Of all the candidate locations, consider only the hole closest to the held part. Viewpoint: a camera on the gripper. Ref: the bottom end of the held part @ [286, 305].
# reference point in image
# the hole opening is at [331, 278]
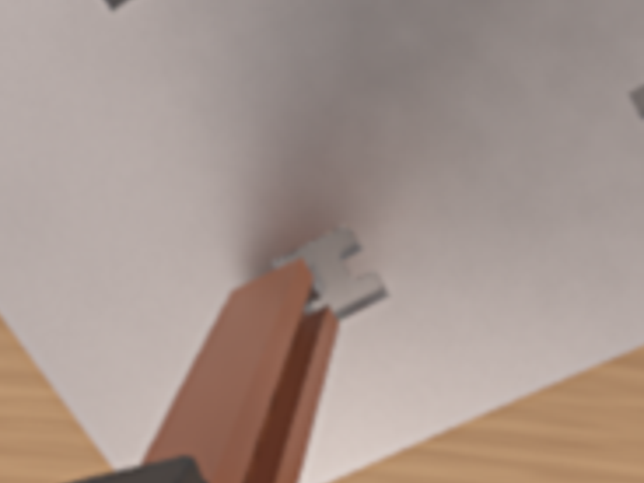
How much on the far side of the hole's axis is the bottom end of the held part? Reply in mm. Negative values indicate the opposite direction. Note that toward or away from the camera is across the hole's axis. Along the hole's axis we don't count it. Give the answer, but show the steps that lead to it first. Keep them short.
Tip at [286, 305], hole at [331, 278]
Gap along the axis ≈ 1.8 mm
Pushed straight in, it lands at [288, 299]
Its miss has a component of 32.9 px away from the camera
Scale that way ≈ 8.57 px/mm
Offset = 32.9 / 8.57 = 3.8 mm
Answer: 3.8

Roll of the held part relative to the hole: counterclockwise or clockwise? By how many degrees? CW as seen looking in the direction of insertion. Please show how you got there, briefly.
Across its tip, its midline runs from [269, 276] to [302, 334]
Matched to the hole, that would run from [268, 276] to [304, 333]
So it's rolled about 2° clockwise
Answer: 2 degrees clockwise

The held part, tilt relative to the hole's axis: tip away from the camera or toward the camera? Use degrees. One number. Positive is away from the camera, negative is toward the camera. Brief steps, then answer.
If it were straight, the held part would be seen about 23° from end-on
It's seen about 23° from end-on
Its tail end leans 23 - 23 = 0°
Answer: 0
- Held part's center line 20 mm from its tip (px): [255, 385]
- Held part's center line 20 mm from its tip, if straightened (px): [256, 385]
